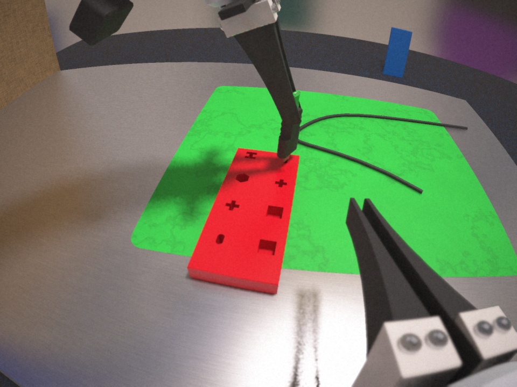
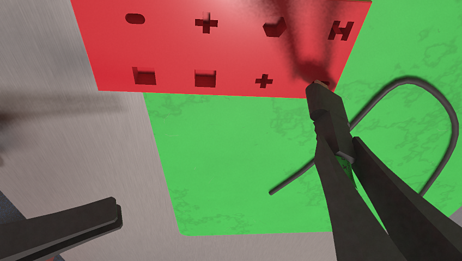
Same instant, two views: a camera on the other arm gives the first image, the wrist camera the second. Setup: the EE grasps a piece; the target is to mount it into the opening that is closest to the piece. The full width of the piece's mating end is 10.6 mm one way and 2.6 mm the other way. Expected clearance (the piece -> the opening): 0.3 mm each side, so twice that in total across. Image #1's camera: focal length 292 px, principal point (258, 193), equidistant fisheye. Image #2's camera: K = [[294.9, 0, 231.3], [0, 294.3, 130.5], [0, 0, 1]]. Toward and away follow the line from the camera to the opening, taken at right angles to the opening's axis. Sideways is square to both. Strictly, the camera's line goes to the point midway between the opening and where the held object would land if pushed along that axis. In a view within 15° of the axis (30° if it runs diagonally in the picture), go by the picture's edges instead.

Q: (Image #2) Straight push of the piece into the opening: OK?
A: Not yet. Swing the piece's tail end 5.2° right, pivoting on its tip. Turn it 28.0° counterclockwise, as seen from its tail end. Then guide it straight in.
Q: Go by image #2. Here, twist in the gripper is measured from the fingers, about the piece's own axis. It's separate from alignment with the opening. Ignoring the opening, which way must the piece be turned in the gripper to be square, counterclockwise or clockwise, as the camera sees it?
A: It must be turned counterclockwise in the gripper.
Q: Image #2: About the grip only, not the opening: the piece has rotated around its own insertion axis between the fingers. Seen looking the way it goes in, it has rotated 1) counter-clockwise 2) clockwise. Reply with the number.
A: 2
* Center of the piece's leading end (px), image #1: (285, 159)
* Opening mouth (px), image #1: (285, 159)
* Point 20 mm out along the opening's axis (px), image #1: (287, 143)
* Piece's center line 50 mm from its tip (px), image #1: (291, 118)
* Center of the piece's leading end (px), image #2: (321, 83)
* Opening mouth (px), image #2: (320, 83)
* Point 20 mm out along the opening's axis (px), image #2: (329, 104)
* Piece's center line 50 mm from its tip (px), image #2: (335, 145)
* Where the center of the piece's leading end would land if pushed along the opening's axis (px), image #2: (320, 83)
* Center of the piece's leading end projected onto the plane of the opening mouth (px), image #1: (285, 159)
